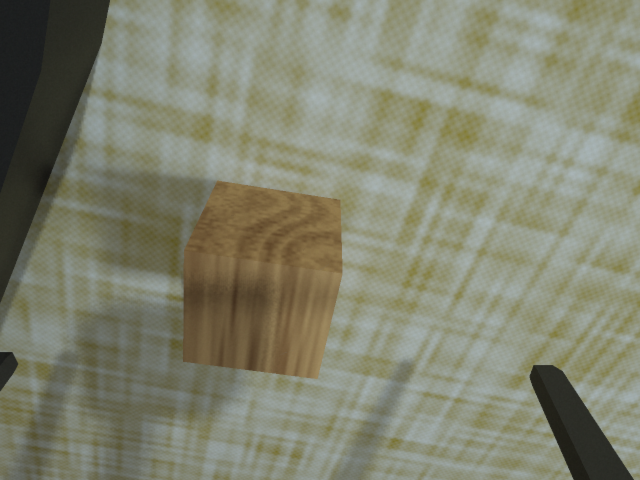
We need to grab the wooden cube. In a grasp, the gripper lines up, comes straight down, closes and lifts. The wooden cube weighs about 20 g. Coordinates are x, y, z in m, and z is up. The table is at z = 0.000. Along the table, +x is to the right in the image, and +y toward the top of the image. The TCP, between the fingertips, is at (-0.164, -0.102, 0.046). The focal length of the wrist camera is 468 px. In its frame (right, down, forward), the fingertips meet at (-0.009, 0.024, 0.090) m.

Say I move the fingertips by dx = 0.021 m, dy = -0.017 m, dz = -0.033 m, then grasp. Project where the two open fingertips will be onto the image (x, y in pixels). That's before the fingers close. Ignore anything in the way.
(184, 313) and (551, 321)

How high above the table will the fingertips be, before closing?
0.013 m

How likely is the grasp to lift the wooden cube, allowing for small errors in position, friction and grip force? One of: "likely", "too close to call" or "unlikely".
unlikely

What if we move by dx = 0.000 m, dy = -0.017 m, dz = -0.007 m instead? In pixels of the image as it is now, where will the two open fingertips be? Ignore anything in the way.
(60, 388) and (500, 399)
